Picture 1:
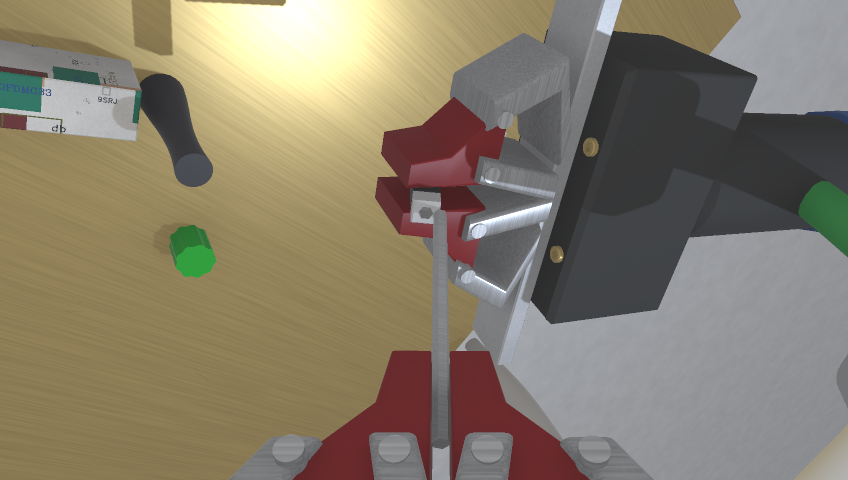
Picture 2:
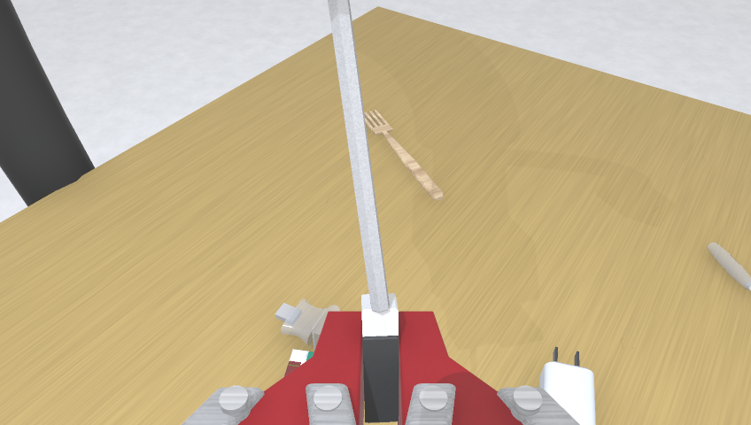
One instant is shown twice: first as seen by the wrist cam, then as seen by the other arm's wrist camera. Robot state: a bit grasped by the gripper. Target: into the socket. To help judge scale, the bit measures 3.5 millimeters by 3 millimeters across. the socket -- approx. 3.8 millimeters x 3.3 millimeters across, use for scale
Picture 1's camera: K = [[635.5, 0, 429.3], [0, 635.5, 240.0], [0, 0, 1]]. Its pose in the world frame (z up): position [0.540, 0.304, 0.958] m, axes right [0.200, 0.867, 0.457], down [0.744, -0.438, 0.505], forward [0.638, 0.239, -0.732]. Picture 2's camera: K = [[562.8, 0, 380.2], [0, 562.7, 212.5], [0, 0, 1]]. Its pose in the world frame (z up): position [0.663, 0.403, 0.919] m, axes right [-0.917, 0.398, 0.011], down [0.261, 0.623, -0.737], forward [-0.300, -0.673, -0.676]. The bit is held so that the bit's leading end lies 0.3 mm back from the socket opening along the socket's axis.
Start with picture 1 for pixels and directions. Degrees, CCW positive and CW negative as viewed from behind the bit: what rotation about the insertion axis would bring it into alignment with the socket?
9°

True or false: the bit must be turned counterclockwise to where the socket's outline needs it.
True

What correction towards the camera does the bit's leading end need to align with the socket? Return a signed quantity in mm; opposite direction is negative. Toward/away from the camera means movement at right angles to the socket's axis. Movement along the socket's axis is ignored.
+0.6

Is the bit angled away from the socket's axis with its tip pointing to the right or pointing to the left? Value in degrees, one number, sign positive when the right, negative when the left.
+3

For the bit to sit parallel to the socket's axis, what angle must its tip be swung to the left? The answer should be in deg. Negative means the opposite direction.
+3

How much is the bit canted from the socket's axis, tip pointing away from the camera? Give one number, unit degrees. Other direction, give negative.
-6
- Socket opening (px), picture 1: (425, 212)
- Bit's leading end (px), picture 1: (440, 214)
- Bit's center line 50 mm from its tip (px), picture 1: (440, 367)
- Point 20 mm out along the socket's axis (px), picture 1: (428, 256)
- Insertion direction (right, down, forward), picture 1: [-0.03, -0.52, 0.85]
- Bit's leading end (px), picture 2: (380, 308)
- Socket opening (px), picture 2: (379, 301)
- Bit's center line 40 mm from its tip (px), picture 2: (349, 76)
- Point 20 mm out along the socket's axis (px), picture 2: (377, 195)
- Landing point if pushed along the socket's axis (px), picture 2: (380, 310)
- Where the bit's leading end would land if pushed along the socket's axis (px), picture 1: (440, 213)

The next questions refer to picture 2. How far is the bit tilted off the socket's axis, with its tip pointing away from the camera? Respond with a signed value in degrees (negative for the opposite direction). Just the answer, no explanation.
-2

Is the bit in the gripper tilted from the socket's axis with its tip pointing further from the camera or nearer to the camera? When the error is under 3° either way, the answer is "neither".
neither

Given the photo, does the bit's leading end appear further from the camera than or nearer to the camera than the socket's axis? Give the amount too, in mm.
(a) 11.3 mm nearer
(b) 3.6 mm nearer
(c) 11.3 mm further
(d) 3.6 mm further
b
